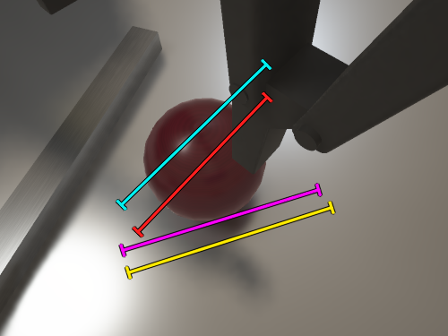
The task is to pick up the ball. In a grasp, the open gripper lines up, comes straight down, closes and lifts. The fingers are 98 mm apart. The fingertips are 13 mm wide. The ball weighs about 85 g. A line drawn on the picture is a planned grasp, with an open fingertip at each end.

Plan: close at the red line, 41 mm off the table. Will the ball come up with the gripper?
Yes
